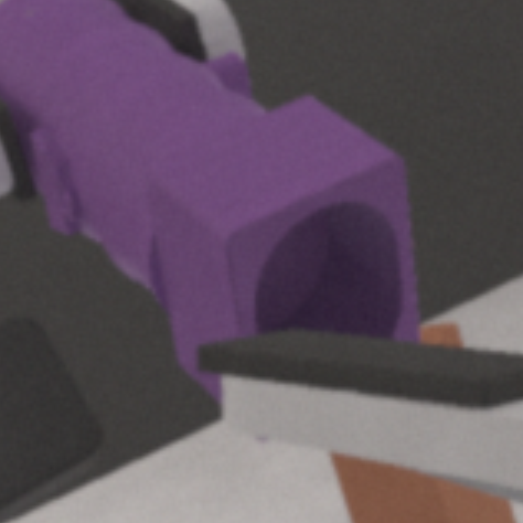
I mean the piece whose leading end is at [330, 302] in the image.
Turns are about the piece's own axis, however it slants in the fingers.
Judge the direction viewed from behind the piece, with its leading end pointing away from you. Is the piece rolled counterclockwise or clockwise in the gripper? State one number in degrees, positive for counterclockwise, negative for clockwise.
4.4
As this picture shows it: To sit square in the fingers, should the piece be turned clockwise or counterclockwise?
counterclockwise
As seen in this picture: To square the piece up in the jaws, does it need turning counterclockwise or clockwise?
counterclockwise
